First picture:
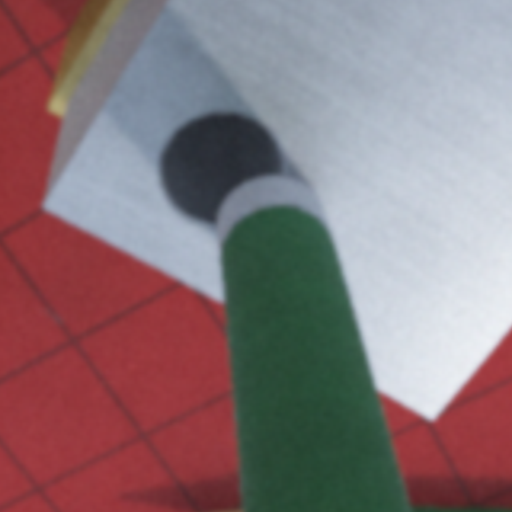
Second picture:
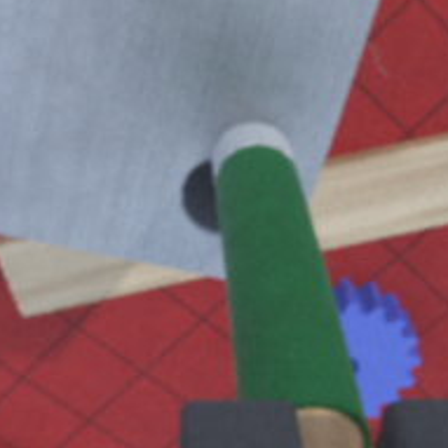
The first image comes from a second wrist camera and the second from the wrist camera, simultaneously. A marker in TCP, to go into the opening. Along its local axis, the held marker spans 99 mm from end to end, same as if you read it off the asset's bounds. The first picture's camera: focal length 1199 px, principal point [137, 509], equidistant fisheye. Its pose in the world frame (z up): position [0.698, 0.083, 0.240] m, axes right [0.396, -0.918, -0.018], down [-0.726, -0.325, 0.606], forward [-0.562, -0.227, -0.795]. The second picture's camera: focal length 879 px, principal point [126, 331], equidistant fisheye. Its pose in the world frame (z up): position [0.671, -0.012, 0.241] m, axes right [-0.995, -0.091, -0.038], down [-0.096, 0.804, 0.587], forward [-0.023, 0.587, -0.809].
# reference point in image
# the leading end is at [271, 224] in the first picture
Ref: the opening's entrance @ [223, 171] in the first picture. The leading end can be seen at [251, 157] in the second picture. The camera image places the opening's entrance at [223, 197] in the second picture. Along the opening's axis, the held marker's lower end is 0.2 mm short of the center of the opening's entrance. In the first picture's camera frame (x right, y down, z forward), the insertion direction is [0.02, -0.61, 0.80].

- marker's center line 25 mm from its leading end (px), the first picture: [290, 322]
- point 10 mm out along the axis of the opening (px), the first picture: [227, 204]
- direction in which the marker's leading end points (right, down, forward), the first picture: [0.02, -0.61, 0.80]
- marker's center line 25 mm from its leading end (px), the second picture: [266, 229]
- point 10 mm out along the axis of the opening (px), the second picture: [226, 225]
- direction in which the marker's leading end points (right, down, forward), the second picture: [0.04, -0.59, 0.81]
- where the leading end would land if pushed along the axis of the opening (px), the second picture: [251, 156]
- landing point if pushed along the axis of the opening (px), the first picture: [271, 223]
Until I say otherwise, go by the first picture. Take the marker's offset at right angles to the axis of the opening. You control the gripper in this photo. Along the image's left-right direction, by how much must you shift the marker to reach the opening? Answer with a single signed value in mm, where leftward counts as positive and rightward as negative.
+4.7 mm
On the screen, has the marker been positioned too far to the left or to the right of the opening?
It has been positioned too far to the right.
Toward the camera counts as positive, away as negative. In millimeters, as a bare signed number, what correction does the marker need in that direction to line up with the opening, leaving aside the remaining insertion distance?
7.7
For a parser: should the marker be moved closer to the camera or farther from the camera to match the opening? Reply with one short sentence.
It should be moved closer to the camera.
